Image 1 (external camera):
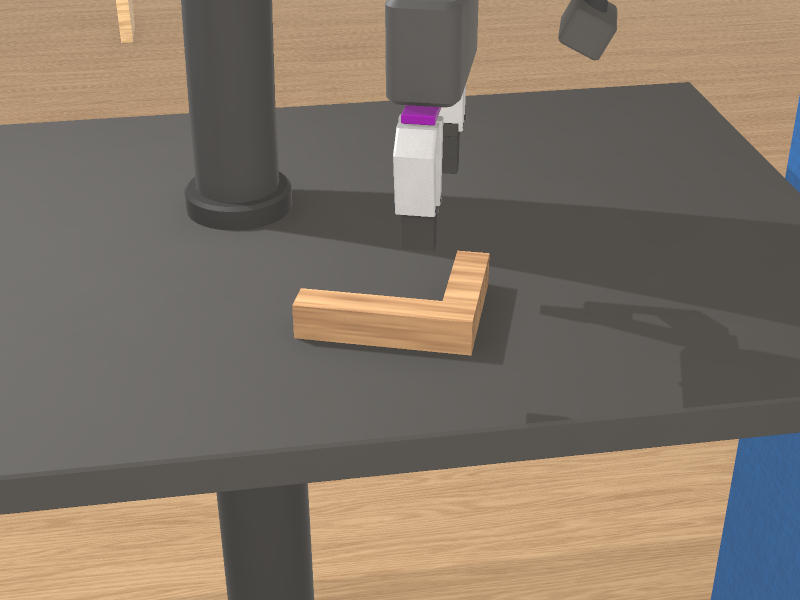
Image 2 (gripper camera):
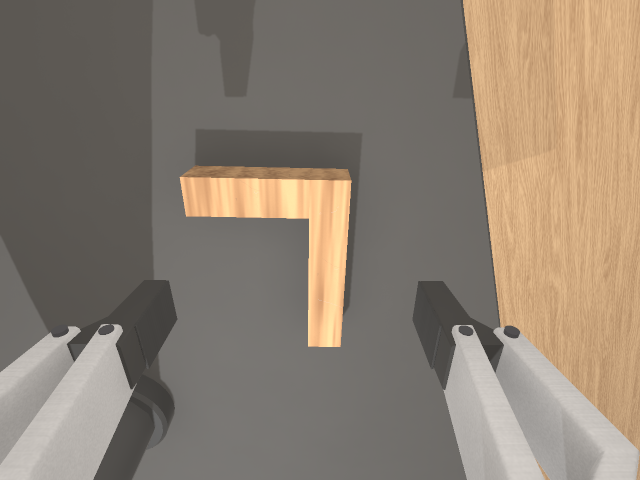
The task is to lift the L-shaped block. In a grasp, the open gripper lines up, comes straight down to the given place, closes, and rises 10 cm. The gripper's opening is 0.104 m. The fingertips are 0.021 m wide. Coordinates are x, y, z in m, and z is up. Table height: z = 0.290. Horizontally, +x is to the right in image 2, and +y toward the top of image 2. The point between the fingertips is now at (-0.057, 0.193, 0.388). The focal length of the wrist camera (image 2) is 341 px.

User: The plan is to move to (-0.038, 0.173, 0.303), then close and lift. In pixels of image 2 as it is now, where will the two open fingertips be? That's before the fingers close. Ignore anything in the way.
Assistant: (254, 249) and (406, 250)

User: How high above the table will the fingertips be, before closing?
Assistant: 0.013 m

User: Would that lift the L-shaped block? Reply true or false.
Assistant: true
